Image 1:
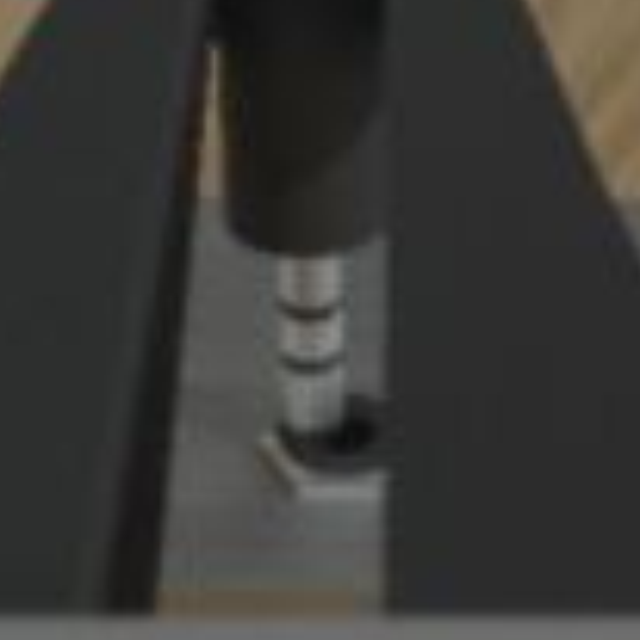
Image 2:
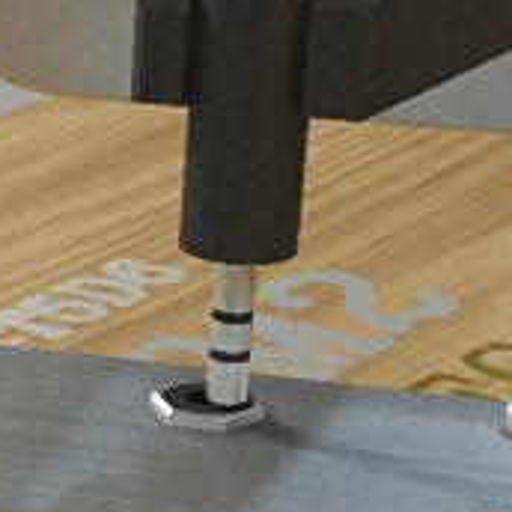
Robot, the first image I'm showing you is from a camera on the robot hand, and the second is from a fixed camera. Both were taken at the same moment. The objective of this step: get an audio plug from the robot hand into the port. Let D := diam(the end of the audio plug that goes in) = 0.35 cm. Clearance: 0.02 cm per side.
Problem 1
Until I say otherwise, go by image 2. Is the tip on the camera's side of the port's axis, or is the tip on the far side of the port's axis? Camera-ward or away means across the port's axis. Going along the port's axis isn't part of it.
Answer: camera's side
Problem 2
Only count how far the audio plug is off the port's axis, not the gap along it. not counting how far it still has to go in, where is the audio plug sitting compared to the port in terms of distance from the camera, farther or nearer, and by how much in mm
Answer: nearer, 1.3 mm
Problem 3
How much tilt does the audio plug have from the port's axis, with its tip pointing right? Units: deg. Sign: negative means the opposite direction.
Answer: -1
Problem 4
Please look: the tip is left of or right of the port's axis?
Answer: right
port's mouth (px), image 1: [343, 433]
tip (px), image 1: [314, 420]
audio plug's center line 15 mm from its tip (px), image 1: [307, 196]
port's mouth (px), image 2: [207, 398]
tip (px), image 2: [225, 402]
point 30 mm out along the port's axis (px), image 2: [228, 58]
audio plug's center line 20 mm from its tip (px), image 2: [243, 178]
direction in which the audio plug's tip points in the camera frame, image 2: [-0.02, 0.91, 0.40]
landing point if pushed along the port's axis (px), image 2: [225, 404]
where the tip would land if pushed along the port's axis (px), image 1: [314, 423]
